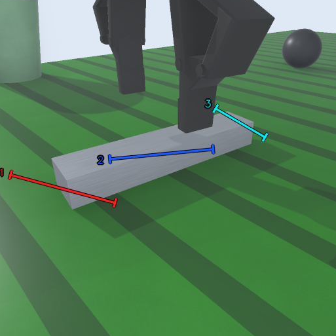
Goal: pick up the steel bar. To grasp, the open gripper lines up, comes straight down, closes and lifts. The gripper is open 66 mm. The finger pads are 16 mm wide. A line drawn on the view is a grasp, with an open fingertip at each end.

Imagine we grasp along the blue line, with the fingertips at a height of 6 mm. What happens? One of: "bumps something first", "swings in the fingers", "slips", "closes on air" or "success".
bumps something first
